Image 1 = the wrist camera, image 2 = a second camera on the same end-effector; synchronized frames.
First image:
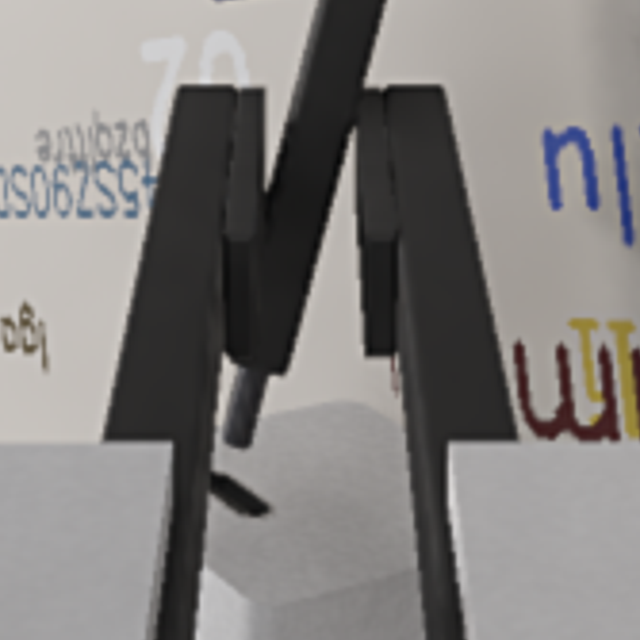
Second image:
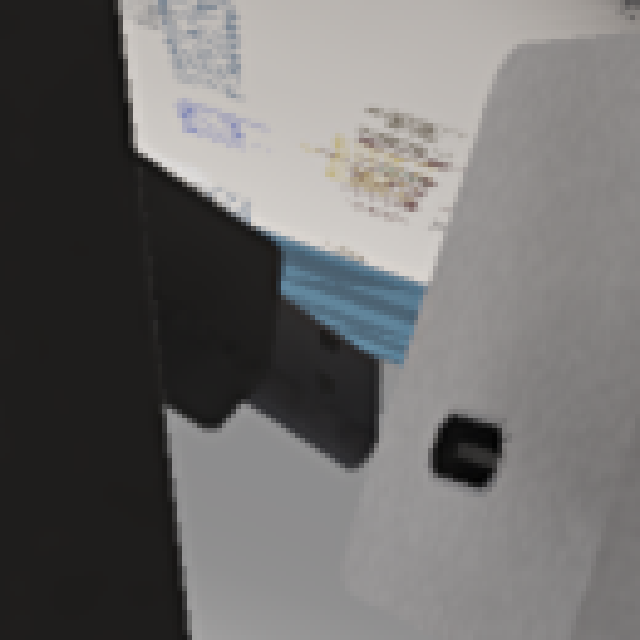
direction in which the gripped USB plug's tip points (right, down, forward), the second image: [0.83, 0.55, 0.08]
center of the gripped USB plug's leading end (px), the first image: (236, 435)
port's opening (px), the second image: (466, 451)
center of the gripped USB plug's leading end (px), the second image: (368, 416)
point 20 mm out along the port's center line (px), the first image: (248, 266)

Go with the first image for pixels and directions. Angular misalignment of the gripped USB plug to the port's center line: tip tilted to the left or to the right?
left

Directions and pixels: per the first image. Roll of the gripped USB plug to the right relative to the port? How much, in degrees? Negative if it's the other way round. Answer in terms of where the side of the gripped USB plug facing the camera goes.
-34.7

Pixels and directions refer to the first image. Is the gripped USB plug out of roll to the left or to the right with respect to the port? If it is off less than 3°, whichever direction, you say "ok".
left
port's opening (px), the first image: (232, 494)
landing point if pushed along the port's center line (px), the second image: (466, 451)
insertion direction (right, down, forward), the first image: [-0.07, 0.98, 0.17]
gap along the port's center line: 5.2 mm

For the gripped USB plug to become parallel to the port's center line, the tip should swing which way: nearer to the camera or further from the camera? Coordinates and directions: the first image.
further
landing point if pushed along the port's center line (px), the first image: (232, 494)
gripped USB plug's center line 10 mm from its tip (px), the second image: (199, 305)
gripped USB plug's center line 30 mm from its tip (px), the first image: (327, 88)

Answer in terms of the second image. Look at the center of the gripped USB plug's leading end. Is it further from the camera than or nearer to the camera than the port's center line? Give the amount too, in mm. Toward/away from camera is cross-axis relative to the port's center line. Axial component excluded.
further, 0.1 mm
